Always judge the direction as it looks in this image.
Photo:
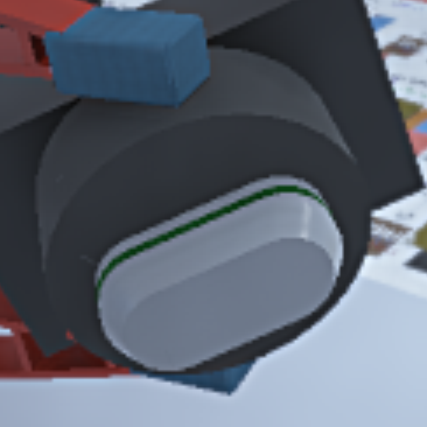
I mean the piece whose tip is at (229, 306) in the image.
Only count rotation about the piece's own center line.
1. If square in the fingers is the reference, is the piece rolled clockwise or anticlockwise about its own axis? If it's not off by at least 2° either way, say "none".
Anticlockwise
